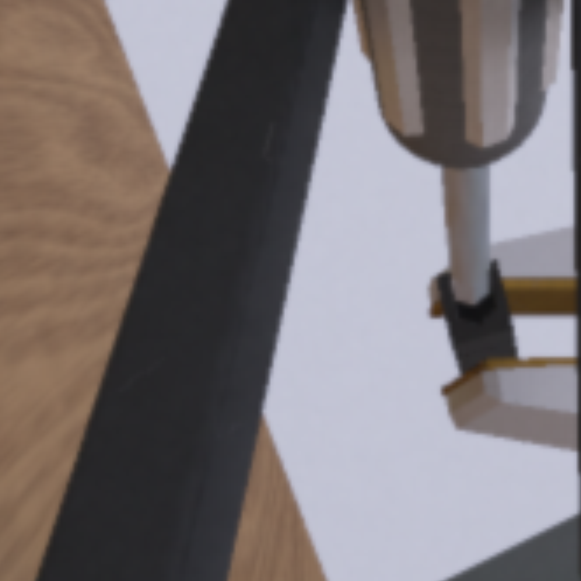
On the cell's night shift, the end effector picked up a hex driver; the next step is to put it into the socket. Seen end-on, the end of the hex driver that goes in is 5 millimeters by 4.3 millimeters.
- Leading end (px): [470, 286]
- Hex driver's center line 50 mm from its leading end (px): [464, 149]
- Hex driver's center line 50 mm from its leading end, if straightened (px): [438, 154]
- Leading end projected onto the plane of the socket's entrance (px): [478, 320]
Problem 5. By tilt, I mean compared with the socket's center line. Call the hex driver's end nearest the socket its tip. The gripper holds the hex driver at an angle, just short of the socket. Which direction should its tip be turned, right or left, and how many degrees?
Right, 2.9 degrees
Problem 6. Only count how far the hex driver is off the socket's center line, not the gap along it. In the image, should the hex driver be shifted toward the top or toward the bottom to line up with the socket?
Toward the top
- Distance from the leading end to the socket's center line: 3 mm
